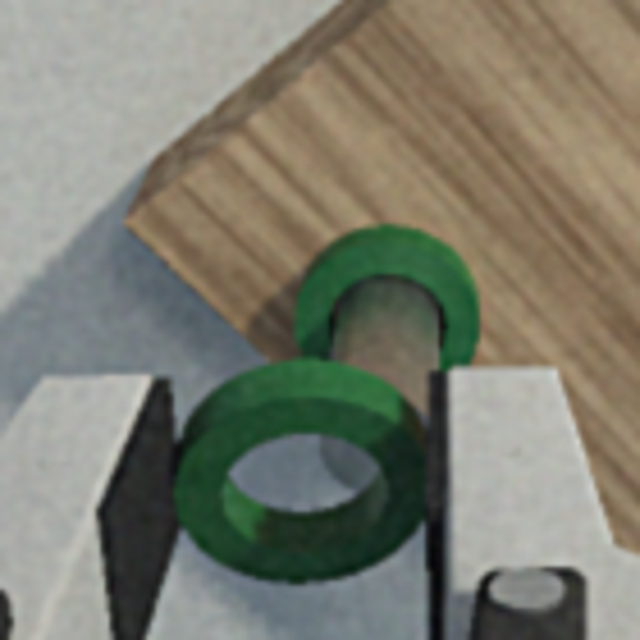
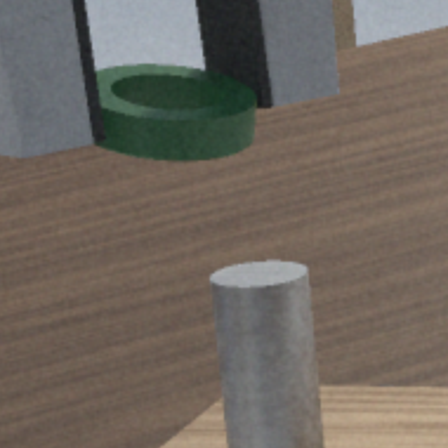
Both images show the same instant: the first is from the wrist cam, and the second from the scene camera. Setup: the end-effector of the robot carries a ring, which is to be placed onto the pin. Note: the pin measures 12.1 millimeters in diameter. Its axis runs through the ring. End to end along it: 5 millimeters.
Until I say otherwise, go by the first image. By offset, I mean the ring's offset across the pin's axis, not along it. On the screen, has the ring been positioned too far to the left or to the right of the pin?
It has been positioned too far to the left.
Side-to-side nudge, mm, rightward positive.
6.9 mm
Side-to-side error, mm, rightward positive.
-6.9 mm
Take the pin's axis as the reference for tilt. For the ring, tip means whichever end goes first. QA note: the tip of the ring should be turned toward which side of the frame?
Right
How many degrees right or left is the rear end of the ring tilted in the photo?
6° right.
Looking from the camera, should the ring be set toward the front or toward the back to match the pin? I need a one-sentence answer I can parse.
It should be set toward the back.
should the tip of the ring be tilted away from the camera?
yes
